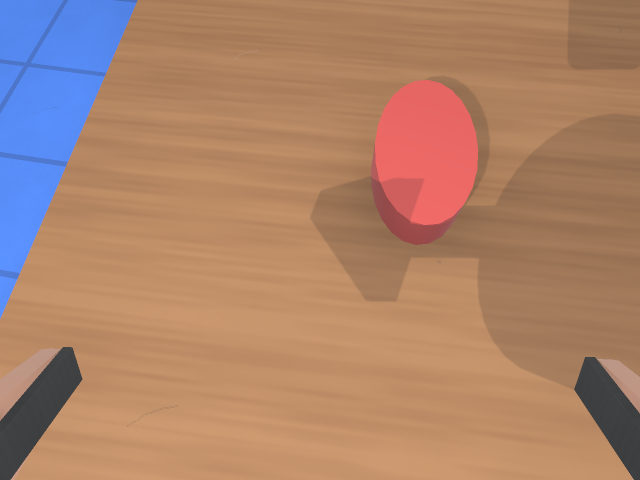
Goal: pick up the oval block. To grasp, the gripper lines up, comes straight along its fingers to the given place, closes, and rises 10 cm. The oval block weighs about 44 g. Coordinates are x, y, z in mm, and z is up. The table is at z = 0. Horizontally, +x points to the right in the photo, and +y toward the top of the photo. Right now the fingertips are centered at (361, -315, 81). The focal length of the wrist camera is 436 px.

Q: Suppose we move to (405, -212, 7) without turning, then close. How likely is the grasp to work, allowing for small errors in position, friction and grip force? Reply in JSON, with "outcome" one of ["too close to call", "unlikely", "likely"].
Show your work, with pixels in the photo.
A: Open fingertips: (309, 154) and (534, 156)
Their height above the table: 7 mm
Way in: clear.
The fingers overlap it by 24 mm from their tips.
Width at the pads: 42 mm
Once gripped, the pads press on it head-on.
Weight: about 44 g
Center of mass: (421, 159)
The pads can hold that.
Answer: {"outcome": "likely"}
